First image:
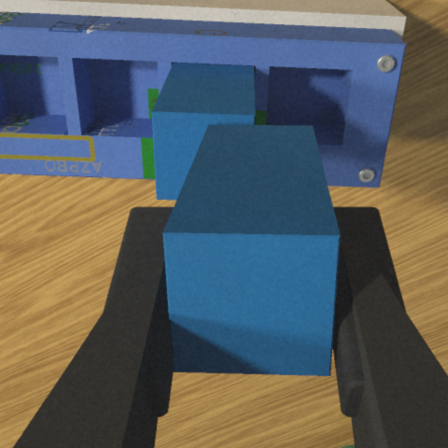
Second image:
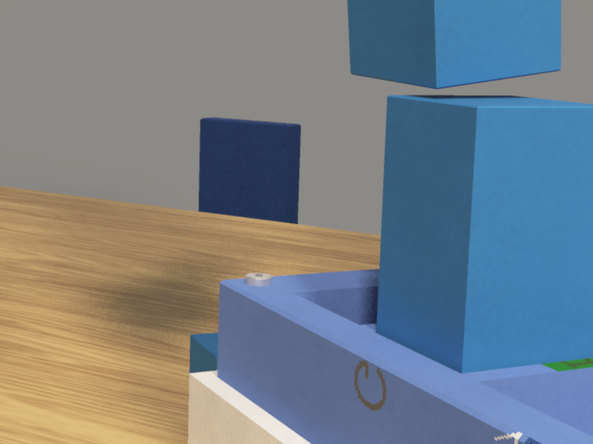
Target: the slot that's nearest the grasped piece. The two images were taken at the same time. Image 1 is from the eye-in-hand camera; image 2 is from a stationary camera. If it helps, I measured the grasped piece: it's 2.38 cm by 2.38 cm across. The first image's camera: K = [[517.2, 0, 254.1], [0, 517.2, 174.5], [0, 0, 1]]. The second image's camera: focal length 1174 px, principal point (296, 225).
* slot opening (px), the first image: (307, 107)
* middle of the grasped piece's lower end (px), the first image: (260, 173)
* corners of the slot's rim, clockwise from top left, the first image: (269, 66), (352, 69), (342, 145), (264, 142)
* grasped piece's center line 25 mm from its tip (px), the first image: (257, 220)
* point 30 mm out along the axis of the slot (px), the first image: (318, 150)
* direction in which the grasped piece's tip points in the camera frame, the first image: [0.03, -0.37, 0.93]
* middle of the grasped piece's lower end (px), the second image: (453, 72)
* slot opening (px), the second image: (386, 302)
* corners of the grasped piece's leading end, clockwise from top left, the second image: (350, 74), (467, 58), (561, 70), (436, 89)
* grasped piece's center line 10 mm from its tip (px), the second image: (451, 9)
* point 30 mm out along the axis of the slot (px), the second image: (394, 133)
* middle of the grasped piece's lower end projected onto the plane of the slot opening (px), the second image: (439, 322)
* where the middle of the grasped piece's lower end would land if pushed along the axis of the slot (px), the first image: (257, 109)
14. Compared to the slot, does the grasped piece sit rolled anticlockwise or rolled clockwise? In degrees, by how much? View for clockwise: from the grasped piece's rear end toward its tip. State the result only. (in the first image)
2.7° anticlockwise
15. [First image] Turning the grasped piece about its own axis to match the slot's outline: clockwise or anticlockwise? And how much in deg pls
2.7° clockwise
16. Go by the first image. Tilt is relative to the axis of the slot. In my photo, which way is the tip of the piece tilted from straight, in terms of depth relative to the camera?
Away from the camera
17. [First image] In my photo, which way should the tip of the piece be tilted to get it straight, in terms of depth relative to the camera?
Toward the camera
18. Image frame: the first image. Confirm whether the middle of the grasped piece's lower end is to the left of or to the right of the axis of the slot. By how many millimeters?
15 mm left
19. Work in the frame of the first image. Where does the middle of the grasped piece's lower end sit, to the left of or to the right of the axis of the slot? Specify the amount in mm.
15 mm left
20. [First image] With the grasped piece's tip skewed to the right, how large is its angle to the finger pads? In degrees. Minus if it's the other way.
+2.0
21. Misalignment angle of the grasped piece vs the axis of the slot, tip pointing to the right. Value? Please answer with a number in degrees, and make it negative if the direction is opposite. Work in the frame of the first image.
+1.2
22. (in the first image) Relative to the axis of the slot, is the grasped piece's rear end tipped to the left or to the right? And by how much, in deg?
1.2° left
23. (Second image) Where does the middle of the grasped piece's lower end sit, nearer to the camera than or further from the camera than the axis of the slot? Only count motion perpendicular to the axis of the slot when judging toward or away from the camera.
nearer
